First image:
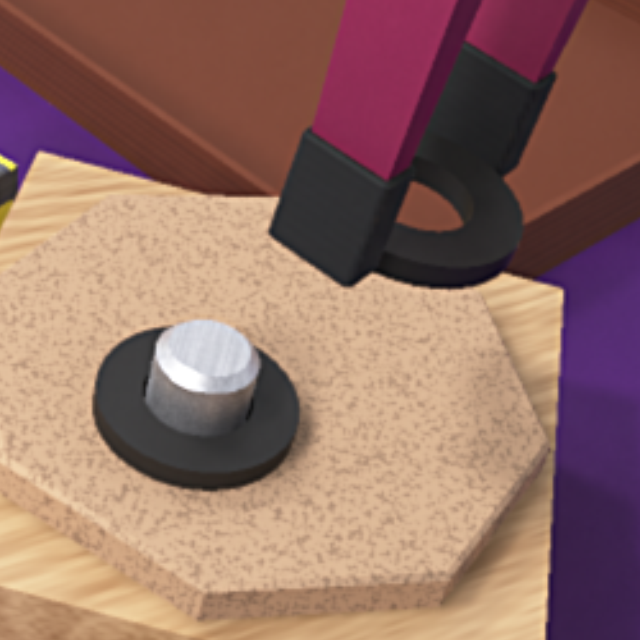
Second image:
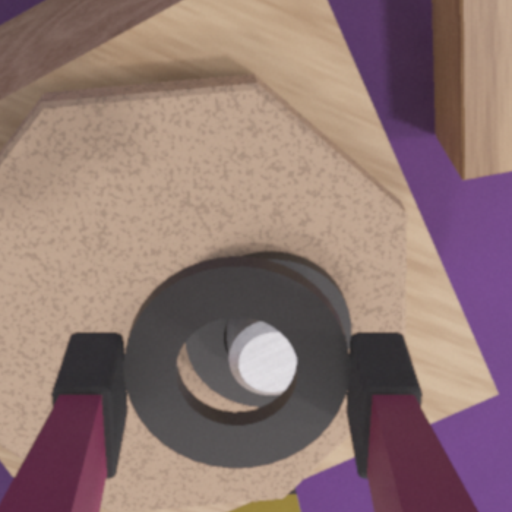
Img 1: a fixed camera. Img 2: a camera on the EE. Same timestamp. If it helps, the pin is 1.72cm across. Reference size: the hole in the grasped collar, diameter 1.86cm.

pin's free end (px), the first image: (209, 347)
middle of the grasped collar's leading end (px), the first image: (405, 214)
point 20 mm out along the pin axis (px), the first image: (232, 253)
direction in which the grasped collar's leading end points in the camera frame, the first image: [-0.28, 0.79, 0.54]
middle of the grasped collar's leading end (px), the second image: (236, 359)
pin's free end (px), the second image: (273, 362)
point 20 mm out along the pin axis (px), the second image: (282, 417)
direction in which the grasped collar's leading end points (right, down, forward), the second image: [0.00, -0.48, 0.88]
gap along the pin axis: 37.0 mm
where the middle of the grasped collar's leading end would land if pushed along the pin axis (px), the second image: (225, 260)
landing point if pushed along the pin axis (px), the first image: (350, 392)
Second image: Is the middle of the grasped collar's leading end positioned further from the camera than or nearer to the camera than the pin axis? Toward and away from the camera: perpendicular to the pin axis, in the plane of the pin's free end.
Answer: nearer
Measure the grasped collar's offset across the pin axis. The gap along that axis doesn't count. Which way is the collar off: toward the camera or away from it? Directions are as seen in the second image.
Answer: Toward the camera, 23.1 mm.
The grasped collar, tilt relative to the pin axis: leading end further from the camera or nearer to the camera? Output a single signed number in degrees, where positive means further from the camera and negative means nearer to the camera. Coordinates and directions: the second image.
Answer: 4
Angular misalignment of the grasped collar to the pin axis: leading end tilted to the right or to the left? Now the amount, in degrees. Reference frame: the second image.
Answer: right, 3°
